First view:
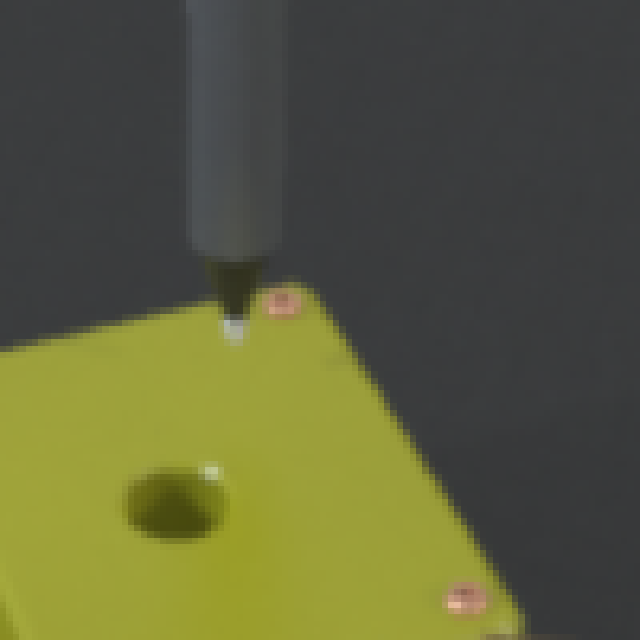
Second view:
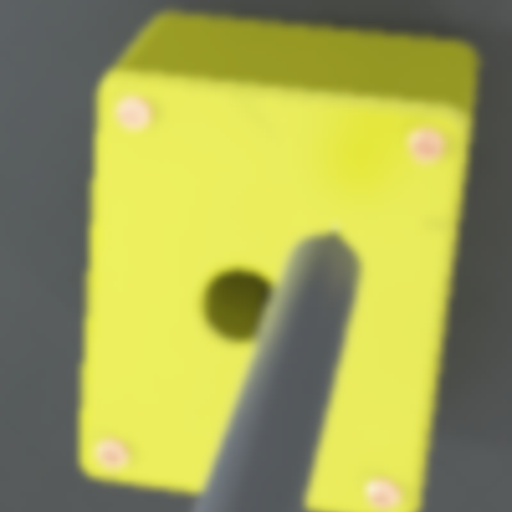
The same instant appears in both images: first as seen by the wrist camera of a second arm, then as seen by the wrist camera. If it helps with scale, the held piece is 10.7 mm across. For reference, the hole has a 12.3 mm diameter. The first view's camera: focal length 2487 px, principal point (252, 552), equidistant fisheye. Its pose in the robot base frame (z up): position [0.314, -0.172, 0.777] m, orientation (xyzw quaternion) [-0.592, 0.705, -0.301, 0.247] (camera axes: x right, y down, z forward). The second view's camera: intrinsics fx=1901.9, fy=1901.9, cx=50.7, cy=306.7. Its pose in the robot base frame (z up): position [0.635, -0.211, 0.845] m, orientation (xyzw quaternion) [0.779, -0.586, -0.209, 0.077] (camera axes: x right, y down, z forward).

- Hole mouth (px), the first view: (177, 499)
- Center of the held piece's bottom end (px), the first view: (235, 340)
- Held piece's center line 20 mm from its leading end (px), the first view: (235, 205)
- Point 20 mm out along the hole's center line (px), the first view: (175, 366)
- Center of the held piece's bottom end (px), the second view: (335, 231)
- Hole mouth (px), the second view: (240, 307)
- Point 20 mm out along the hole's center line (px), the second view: (220, 359)
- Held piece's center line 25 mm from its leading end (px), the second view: (316, 294)
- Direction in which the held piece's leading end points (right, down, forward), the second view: [0.24, -0.37, 0.90]
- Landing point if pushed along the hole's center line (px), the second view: (340, 214)
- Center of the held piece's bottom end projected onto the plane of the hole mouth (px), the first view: (234, 387)
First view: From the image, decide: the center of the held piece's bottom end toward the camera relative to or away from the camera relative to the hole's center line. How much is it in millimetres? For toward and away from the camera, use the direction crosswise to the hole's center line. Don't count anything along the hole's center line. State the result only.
20.1 mm away
